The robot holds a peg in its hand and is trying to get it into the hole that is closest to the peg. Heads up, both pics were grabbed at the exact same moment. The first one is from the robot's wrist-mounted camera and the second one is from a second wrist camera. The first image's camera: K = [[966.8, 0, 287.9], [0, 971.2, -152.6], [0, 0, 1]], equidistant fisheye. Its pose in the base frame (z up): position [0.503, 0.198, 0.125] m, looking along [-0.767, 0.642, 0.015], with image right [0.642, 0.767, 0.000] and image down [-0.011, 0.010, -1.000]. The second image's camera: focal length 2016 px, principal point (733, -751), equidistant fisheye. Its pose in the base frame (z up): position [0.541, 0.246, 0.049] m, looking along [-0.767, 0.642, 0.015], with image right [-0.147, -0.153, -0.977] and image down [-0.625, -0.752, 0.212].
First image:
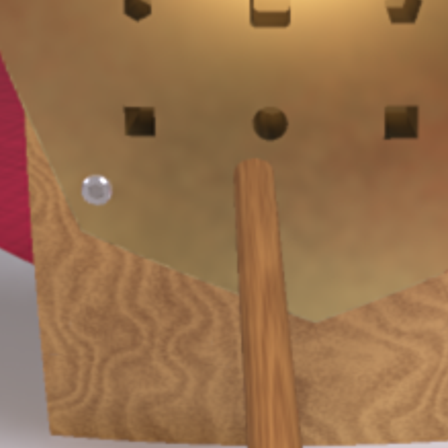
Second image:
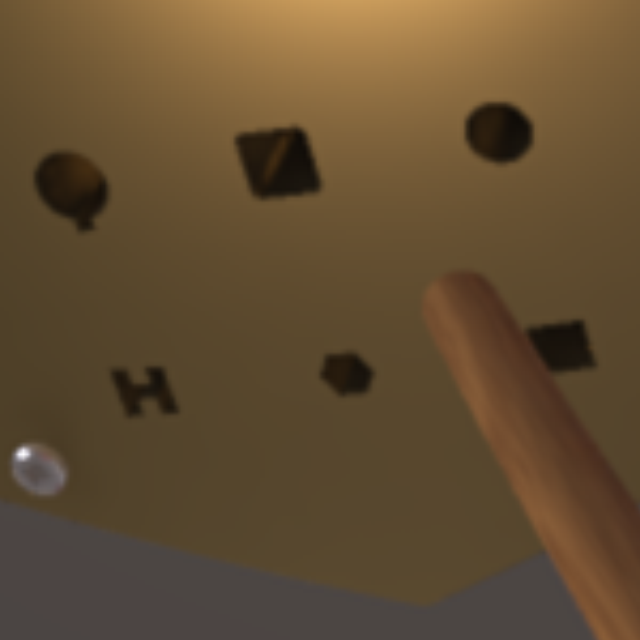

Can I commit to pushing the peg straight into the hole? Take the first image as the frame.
Not yet. Tilt the peg's tail end 6° left and 20° closer to the camera, pivoting on its tip. Move the peg 1.7 mm right. Then push it straight in.
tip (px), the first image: (253, 172)
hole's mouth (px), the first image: (270, 123)
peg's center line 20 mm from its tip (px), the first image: (261, 280)
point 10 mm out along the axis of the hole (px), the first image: (269, 141)
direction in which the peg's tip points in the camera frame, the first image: [-0.07, -0.34, 0.94]
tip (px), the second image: (460, 304)
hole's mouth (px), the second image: (499, 132)
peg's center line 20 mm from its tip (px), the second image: (527, 419)
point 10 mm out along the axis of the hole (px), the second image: (482, 188)
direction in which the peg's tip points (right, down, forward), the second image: [-0.32, 0.15, 0.94]
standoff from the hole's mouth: 24.8 mm
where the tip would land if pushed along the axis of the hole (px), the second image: (504, 152)
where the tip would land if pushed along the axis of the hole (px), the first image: (259, 123)
